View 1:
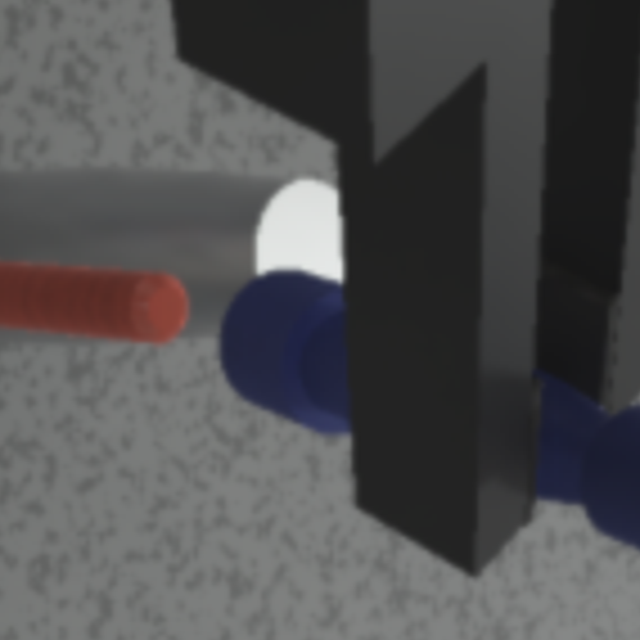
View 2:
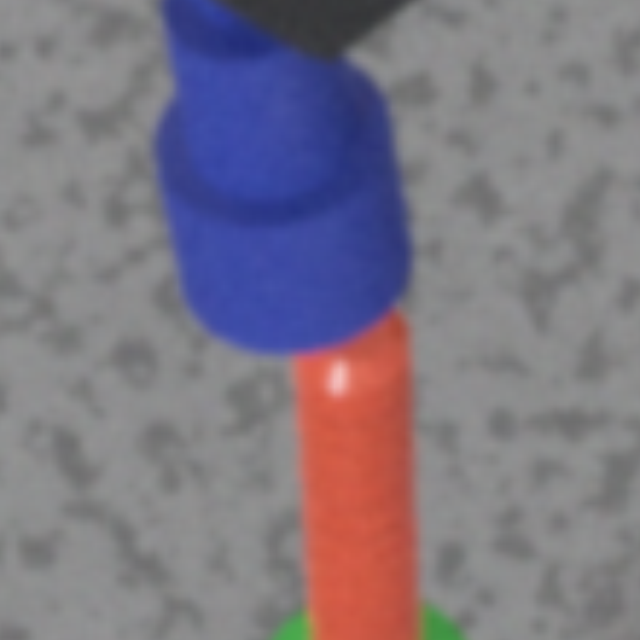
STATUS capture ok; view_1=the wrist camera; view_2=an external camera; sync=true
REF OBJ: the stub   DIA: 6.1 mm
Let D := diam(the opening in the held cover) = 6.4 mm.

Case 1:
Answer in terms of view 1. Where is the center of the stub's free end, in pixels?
[166, 309]

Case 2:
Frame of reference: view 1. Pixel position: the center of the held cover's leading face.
[279, 338]

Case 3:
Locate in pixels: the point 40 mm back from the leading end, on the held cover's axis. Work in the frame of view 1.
[581, 452]

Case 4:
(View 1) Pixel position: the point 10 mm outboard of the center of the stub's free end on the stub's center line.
[242, 316]

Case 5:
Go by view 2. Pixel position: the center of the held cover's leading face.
[297, 267]

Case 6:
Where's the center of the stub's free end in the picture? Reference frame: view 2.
[351, 330]

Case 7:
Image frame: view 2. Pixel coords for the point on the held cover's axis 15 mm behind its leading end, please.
[259, 66]

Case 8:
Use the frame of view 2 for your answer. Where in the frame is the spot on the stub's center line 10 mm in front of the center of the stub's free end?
[346, 229]

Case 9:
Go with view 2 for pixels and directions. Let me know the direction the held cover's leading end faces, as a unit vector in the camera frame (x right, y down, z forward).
[0.11, 0.77, 0.63]

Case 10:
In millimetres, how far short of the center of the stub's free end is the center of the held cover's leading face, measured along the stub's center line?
11.0 mm

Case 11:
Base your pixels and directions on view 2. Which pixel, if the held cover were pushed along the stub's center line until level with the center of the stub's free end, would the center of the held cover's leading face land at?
[304, 378]

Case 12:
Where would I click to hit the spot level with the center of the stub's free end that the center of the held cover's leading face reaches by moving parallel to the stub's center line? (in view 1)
[196, 329]

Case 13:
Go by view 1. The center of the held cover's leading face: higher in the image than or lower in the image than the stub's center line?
Lower

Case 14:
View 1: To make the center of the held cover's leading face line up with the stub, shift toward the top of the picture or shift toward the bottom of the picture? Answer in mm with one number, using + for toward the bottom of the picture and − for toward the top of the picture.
-1.5

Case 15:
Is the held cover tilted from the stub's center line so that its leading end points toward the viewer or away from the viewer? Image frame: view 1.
Away

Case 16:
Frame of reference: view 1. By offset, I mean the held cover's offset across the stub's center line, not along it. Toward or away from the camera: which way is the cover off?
Away from the camera

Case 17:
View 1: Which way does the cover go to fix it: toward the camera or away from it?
Toward the camera, 3.4 mm.

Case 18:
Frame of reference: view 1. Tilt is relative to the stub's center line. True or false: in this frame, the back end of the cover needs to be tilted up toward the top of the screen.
True

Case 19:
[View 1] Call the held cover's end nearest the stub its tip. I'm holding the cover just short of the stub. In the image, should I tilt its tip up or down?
Down

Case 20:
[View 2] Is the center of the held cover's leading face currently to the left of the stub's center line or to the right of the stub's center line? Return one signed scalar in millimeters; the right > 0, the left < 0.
-2.6

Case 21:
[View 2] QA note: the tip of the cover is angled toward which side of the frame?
Right
